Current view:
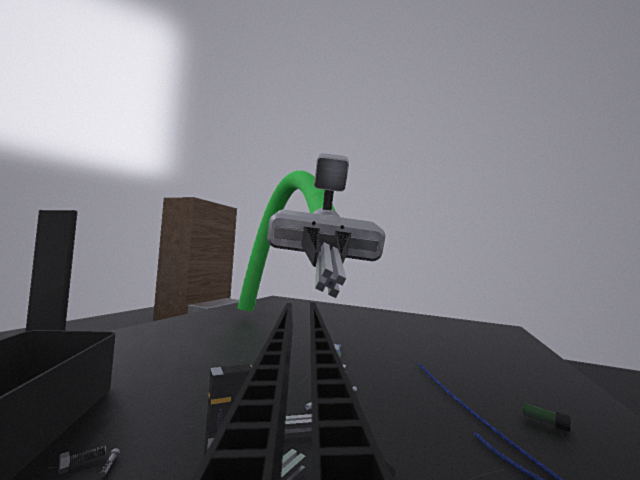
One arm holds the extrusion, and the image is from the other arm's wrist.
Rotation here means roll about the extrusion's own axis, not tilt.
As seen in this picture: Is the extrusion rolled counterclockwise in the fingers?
no
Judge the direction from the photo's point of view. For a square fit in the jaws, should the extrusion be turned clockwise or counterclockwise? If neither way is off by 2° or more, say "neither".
counterclockwise
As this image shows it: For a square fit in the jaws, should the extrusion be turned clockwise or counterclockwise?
counterclockwise
